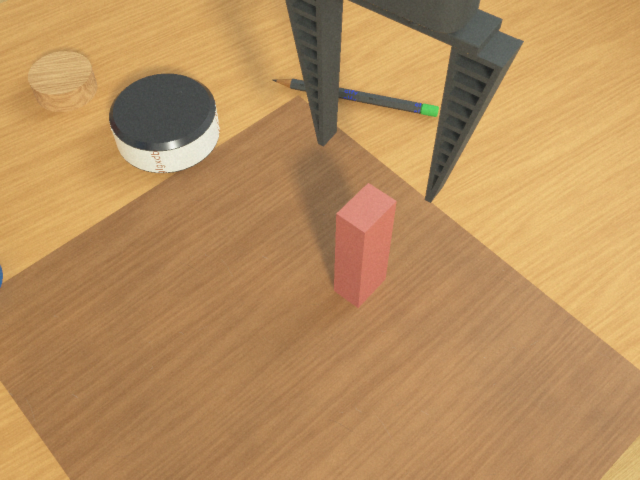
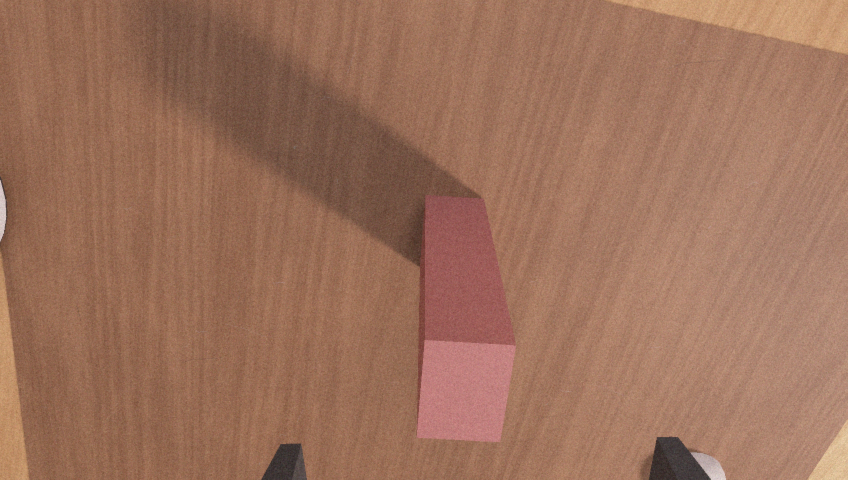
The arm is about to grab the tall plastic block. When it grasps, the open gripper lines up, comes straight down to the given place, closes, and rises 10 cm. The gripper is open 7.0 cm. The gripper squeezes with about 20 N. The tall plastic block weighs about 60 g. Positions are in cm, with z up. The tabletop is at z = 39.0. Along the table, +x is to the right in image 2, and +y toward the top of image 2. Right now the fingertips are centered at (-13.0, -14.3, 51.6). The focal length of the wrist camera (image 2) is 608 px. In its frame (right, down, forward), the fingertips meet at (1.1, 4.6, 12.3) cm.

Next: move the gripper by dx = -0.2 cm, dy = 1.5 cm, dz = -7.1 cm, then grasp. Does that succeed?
No.

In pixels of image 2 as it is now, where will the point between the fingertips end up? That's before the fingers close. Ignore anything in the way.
(453, 242)

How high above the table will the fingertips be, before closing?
5.5 cm

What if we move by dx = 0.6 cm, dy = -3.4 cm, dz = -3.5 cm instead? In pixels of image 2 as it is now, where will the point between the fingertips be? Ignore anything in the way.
(485, 459)

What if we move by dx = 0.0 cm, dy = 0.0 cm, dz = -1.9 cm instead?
(471, 400)

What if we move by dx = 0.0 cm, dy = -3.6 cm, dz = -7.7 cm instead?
(456, 368)

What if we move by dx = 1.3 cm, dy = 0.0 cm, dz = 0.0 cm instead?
(539, 466)

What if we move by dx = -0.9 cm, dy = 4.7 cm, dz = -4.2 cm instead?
(432, 174)

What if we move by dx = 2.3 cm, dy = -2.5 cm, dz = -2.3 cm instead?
(558, 467)
